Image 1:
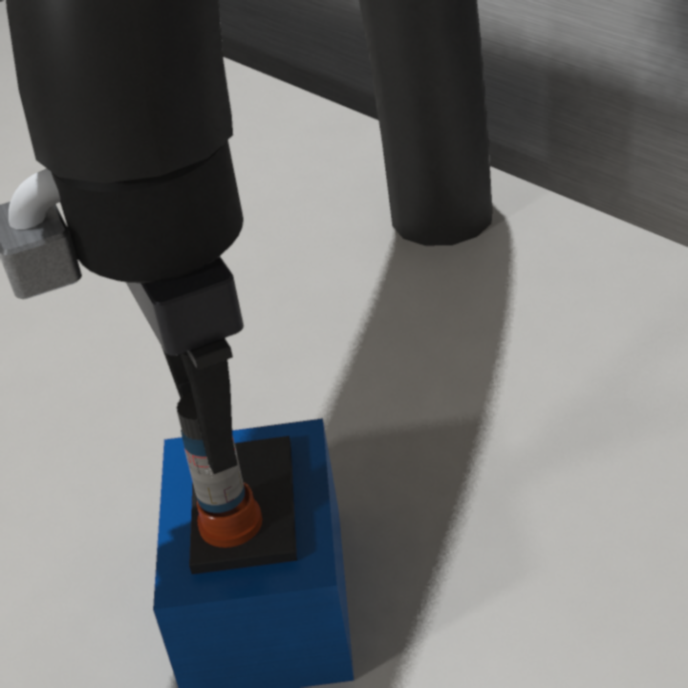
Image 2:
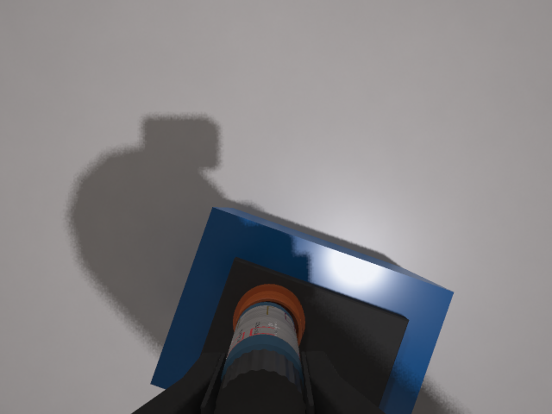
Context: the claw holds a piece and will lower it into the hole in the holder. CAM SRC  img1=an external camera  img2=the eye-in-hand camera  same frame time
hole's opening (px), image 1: (224, 498)
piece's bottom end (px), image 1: (221, 498)
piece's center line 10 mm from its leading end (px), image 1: (218, 483)
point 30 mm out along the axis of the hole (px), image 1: (213, 452)
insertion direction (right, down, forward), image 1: [0.12, 0.78, 0.62]
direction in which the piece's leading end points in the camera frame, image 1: [0.11, 0.79, 0.60]
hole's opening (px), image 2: (268, 332)
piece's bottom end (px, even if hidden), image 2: (265, 329)
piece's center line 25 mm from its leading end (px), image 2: (264, 355)
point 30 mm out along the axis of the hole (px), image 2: (265, 363)
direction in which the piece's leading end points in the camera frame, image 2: [-0.01, -0.01, 1.00]
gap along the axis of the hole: 1.4 mm
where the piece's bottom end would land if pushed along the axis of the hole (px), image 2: (265, 328)
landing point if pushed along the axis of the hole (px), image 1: (222, 500)

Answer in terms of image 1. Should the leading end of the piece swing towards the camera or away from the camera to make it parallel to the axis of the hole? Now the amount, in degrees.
1° away

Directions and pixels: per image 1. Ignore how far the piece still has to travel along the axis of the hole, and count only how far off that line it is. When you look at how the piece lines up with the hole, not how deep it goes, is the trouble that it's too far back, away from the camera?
No

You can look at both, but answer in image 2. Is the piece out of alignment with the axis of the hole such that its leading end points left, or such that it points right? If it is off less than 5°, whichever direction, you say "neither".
neither

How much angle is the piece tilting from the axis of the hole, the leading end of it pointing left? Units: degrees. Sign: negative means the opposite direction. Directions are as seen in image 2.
1
